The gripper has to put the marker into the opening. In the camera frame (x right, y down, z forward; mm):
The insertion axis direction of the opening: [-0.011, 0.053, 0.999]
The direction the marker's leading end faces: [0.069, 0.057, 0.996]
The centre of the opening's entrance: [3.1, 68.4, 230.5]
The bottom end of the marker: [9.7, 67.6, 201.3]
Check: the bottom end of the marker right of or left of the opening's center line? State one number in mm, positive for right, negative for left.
6.3

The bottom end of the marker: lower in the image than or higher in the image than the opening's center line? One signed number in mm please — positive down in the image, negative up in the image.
0.7

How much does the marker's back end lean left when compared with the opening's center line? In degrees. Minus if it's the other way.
5
